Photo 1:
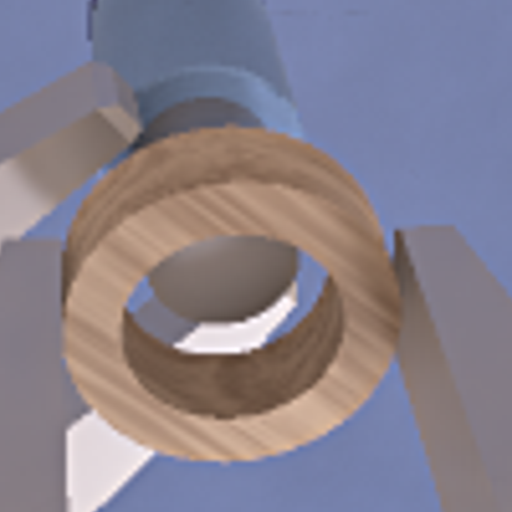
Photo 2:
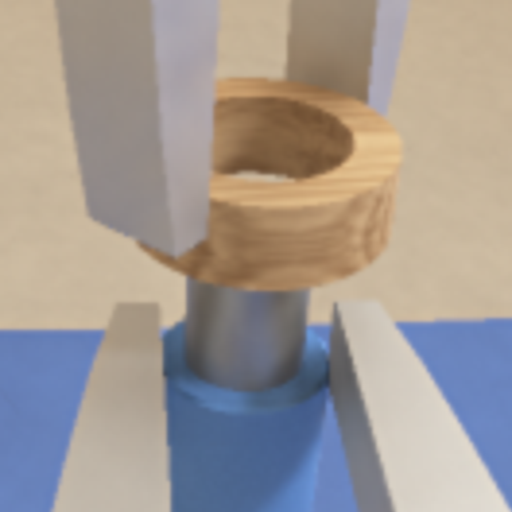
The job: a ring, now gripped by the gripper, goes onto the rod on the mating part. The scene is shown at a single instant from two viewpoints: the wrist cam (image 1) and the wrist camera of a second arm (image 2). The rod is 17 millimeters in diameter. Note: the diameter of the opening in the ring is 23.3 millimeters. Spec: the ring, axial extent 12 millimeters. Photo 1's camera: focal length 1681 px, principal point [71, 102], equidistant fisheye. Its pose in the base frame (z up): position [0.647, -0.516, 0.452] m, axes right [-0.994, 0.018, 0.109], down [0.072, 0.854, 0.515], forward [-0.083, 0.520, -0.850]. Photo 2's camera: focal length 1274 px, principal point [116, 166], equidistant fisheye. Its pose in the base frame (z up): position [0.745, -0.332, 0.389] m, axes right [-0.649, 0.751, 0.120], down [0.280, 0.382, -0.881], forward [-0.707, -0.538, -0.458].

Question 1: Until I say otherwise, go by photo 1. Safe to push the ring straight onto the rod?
Yes. It's lined up and straight, so slide it straight on.
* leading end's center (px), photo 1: [222, 267]
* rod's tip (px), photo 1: [223, 261]
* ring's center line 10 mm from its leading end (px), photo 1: [231, 320]
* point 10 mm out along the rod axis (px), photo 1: [232, 312]
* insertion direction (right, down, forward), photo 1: [-0.02, -0.45, 0.89]
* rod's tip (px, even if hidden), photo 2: [253, 216]
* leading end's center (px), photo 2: [258, 216]
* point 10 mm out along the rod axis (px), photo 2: [258, 148]
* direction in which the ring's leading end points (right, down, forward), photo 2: [-0.01, 0.88, 0.48]
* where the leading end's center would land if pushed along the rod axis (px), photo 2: [258, 218]
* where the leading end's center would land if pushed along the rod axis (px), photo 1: [222, 266]
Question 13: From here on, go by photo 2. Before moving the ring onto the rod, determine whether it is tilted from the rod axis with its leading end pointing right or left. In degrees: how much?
0.0°
